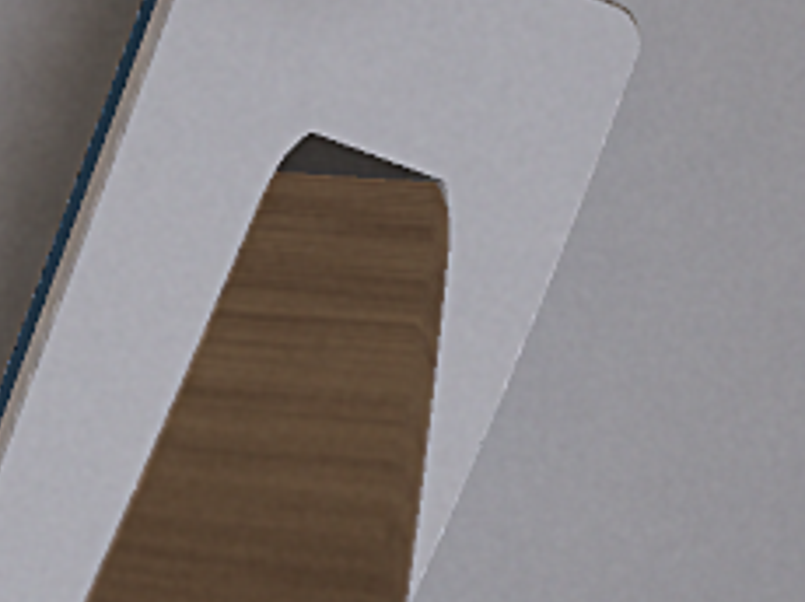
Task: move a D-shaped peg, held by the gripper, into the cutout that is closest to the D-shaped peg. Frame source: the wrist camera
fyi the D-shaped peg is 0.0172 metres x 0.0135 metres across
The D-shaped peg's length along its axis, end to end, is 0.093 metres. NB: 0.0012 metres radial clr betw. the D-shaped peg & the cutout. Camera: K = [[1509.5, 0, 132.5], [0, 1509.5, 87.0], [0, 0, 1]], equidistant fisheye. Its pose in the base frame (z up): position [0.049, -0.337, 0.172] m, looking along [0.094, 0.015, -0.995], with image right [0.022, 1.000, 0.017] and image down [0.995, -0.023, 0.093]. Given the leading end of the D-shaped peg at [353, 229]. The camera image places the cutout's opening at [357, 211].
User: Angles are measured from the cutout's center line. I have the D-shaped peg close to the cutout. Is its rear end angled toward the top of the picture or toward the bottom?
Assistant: Bottom
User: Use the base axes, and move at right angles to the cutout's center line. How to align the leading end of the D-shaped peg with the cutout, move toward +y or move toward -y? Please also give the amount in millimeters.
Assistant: +y, 4.5 mm
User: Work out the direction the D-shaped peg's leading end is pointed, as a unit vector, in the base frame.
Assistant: [-0.20, 0.25, -0.95]
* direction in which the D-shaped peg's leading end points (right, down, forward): [0.23, -0.30, 0.93]
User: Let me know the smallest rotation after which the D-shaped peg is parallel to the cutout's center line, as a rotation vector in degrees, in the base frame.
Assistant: [-15, -12, 0]
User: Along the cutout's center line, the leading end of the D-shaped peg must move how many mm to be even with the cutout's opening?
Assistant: Hard to tell from nearly end-on: about 22 to 39 mm. A look from the side would help.
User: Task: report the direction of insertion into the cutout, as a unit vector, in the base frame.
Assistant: [0.00, 0.00, -1.00]
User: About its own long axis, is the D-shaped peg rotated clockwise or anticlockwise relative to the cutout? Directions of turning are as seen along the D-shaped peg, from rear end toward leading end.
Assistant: anticlockwise
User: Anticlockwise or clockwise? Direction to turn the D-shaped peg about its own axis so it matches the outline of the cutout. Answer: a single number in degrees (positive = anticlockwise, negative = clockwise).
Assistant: -20
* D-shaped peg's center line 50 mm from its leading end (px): [265, 556]
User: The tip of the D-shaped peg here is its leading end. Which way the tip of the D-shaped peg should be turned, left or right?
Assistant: It should be turned to the left.
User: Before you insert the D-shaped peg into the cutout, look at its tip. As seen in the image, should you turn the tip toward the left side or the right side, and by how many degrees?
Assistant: The left side, 14 degrees
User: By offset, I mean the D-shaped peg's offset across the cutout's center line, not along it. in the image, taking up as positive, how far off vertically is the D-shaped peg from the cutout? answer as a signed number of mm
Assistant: +2.8 mm
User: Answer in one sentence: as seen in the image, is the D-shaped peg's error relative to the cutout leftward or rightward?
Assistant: Its error is leftward.
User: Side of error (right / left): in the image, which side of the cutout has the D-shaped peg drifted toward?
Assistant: Left
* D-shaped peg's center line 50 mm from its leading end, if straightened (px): [494, 394]
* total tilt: 19°
